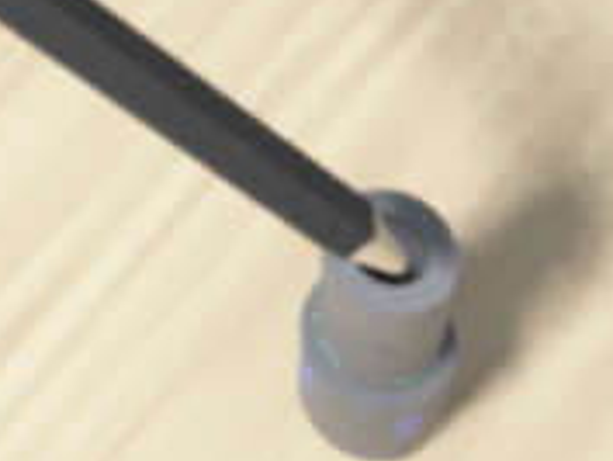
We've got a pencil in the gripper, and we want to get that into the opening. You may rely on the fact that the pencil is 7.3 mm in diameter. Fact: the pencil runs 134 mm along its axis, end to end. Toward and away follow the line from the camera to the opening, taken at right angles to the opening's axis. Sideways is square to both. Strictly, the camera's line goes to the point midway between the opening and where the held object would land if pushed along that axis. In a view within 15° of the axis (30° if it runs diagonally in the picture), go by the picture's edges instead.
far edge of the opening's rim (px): (395, 215)
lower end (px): (413, 274)
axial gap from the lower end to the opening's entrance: 11 mm
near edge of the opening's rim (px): (384, 285)
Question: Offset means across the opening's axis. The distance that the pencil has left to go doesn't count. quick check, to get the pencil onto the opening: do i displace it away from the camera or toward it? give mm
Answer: away from the camera, 6 mm
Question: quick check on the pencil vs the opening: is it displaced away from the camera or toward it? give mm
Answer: toward the camera, 6 mm
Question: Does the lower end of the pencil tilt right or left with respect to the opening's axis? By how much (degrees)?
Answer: 33 deg right
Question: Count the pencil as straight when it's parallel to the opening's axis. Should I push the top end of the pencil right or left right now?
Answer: Right
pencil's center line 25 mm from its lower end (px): (272, 172)
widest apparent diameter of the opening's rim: 83 px
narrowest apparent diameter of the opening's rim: 70 px
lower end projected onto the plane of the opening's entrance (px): (407, 305)
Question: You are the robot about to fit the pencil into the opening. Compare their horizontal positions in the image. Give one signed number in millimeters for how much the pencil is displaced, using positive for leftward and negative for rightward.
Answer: -3 mm
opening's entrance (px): (390, 249)
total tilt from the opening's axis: 33 deg
